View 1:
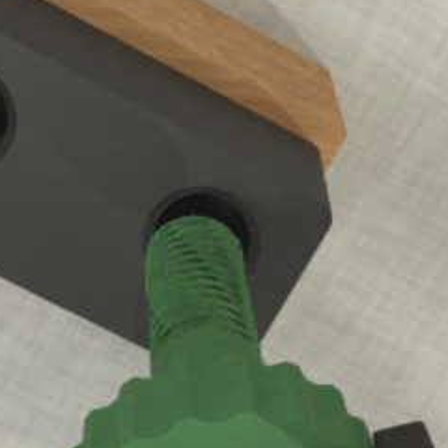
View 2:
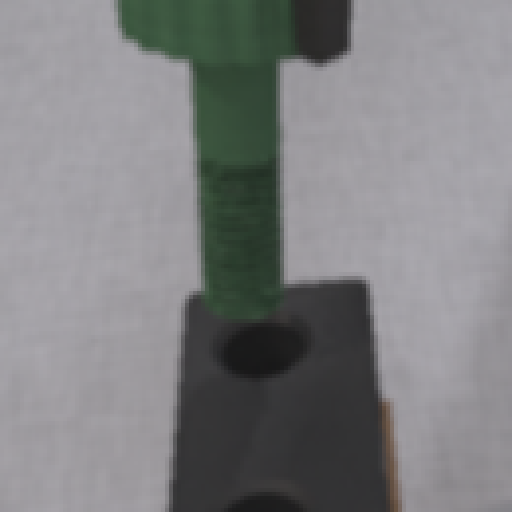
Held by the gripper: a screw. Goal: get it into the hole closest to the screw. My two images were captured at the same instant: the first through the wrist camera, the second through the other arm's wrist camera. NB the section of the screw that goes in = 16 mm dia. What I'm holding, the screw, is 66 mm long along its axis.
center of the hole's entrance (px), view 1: (201, 243)
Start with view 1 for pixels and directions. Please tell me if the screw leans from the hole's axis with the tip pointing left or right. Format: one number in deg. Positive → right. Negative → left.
-7
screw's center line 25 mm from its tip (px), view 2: (239, 183)
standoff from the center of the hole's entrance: 13 mm
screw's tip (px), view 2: (243, 300)
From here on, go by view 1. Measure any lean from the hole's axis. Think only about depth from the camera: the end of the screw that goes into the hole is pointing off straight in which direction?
Toward the camera
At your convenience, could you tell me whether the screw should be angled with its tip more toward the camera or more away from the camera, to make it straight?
Away
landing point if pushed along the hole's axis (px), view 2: (253, 350)
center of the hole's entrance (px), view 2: (262, 343)
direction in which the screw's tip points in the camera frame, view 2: [-0.06, 0.85, 0.52]
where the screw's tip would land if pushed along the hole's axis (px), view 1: (197, 229)
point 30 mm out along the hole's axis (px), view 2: (240, 226)
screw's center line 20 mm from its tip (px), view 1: (201, 324)
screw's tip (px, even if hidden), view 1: (193, 256)
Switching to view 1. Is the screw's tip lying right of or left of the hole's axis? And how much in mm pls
1 mm left
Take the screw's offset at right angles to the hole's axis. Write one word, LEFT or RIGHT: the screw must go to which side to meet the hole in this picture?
RIGHT
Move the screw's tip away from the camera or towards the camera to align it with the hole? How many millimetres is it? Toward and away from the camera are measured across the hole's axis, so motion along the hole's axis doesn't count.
2 mm away
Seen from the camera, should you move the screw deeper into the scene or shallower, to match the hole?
Deeper
